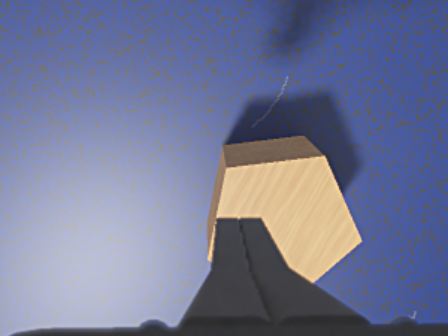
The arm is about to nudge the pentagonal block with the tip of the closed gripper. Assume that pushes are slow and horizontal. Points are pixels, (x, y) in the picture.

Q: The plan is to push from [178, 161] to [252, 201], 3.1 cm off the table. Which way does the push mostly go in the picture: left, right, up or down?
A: right

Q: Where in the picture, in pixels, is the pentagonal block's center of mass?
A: [274, 208]

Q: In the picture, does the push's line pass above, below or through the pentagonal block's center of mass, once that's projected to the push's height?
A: Through it

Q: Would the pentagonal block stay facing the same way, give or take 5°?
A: Yes
